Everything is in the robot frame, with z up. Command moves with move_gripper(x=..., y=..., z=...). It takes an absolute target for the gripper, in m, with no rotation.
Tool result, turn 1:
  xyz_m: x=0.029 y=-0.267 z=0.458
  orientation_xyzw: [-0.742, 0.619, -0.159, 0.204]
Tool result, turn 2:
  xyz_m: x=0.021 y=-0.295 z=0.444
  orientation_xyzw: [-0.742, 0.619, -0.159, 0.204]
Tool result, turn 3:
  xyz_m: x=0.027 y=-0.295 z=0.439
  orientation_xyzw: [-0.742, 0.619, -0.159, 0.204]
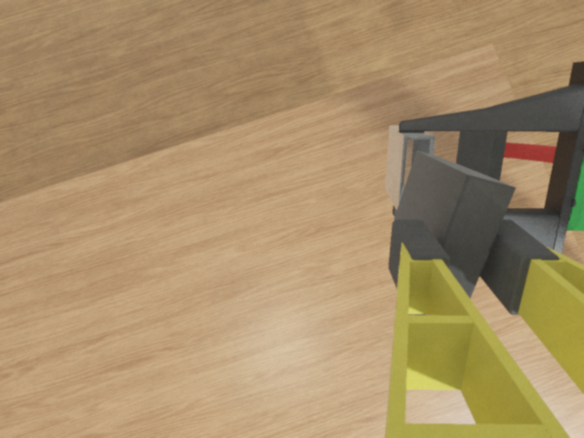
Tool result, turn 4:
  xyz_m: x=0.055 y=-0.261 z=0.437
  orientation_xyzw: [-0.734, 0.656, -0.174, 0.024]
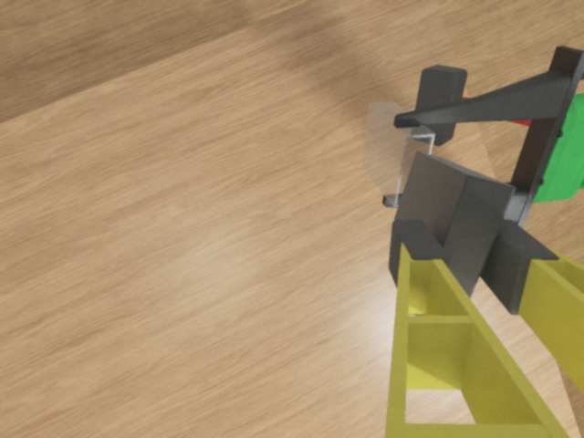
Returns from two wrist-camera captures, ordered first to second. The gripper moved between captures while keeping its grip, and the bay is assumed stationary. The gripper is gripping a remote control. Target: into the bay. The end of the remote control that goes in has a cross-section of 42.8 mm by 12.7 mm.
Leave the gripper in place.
move_gripper(x=0.055, y=-0.261, z=0.437)
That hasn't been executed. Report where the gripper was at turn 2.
x=0.021 y=-0.295 z=0.444
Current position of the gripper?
x=0.055 y=-0.261 z=0.437
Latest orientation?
[-0.734, 0.656, -0.174, 0.024]
